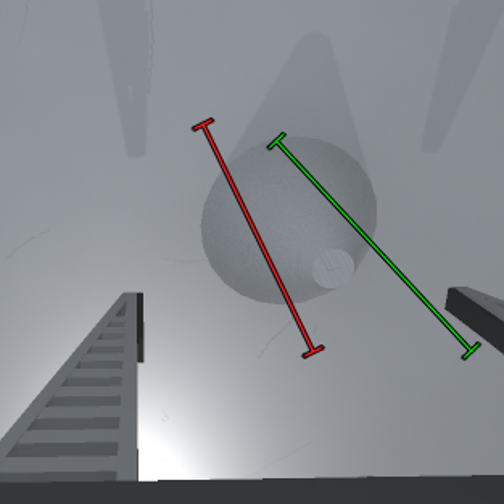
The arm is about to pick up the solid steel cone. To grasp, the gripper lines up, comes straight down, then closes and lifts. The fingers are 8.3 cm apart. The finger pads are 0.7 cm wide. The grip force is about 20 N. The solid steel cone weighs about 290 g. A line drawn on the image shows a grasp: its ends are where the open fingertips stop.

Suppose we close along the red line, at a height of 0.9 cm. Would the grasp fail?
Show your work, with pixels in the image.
Open fingertips: [202, 124] and [313, 351]
Way in: clear.
The fingers overlap it by 2.3 cm from their tips.
They meet a corner or a slope.
That's too steep for friction to hold.
Answer: Yes.
